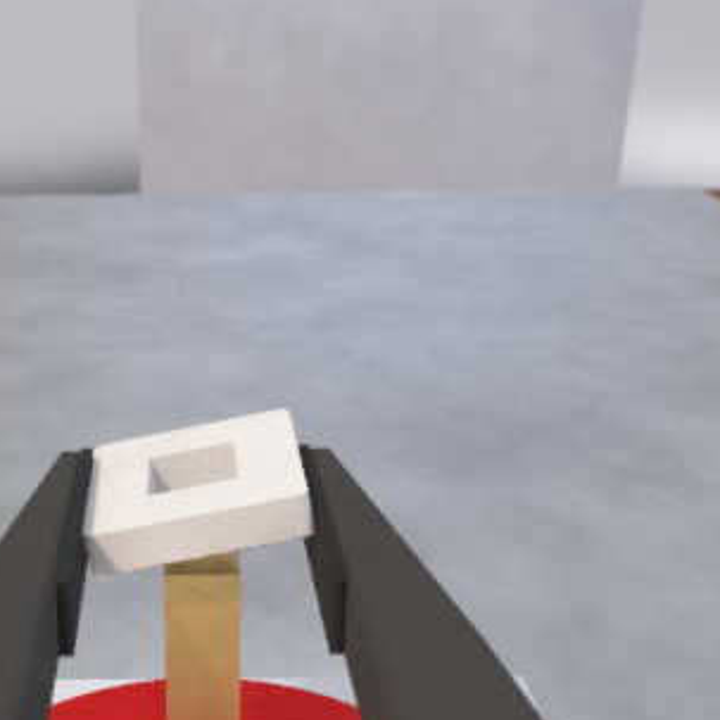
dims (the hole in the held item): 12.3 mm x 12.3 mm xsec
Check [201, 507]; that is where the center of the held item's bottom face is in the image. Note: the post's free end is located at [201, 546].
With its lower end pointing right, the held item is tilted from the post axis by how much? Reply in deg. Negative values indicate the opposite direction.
+12
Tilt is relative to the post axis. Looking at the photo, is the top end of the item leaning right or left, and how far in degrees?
Left, 12°
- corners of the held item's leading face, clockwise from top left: [104, 483], [295, 445], [316, 536], [92, 579]
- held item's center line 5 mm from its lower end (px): [193, 475]
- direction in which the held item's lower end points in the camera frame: [0.22, 0.90, 0.38]
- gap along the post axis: 6.0 mm
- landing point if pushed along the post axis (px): [201, 545]
